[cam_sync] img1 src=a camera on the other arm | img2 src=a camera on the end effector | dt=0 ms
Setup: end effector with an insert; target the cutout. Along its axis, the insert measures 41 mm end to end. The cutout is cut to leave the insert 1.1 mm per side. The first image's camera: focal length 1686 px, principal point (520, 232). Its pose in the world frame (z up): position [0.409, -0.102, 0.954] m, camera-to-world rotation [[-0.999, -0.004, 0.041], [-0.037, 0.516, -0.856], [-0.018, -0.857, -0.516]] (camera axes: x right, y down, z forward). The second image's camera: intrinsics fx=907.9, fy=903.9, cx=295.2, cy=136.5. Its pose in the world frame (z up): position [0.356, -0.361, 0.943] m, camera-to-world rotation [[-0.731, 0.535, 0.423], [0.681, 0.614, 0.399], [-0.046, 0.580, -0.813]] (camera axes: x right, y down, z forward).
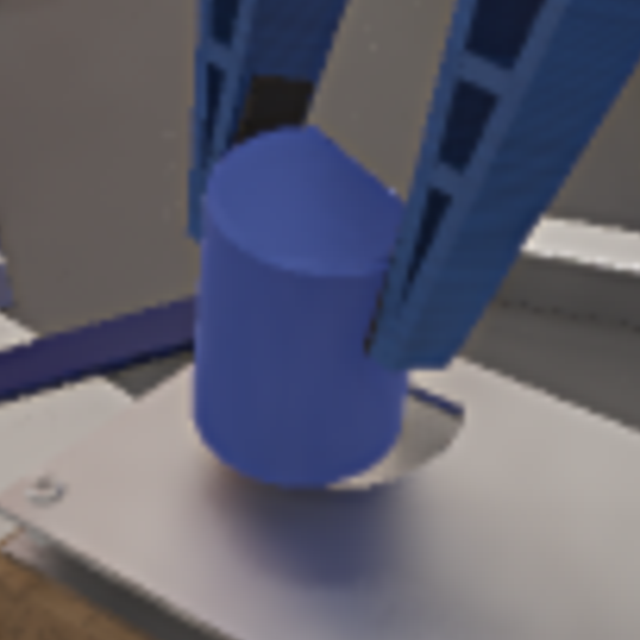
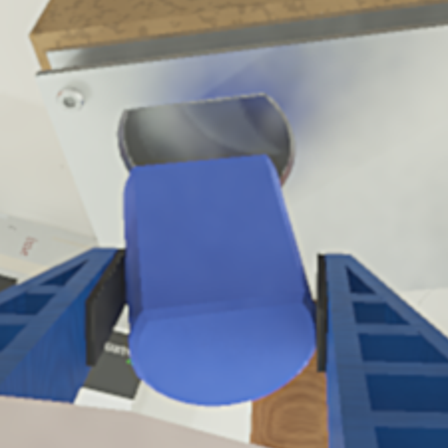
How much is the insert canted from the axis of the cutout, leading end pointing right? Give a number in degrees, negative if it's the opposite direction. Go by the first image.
-10
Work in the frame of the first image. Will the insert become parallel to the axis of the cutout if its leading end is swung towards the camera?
yes
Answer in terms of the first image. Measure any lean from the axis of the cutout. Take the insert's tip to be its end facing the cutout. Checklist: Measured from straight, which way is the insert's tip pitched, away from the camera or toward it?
The tip is pitched 10° away from the camera.
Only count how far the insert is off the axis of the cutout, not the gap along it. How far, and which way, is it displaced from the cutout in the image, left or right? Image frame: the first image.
7 mm left
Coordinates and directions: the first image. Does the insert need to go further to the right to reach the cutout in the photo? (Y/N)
Y
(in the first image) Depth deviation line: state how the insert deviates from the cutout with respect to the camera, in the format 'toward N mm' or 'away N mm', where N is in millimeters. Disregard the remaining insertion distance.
toward 4 mm
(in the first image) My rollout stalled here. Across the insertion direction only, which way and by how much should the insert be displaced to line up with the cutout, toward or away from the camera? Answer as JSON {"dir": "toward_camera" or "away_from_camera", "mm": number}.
{"dir": "away_from_camera", "mm": 4}
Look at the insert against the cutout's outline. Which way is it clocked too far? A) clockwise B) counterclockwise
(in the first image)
A
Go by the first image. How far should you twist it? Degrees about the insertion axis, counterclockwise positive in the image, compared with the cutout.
+11
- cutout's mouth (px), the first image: (348, 412)
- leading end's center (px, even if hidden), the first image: (297, 412)
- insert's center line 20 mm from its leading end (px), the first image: (310, 310)
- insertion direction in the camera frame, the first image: [0.02, 0.86, 0.52]
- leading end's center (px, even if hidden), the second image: (201, 193)
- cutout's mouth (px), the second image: (206, 147)
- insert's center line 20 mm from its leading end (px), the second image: (212, 260)
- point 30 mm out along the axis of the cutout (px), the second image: (183, 253)
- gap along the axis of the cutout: 4 mm
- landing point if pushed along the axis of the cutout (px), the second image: (204, 181)
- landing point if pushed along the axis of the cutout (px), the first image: (299, 434)
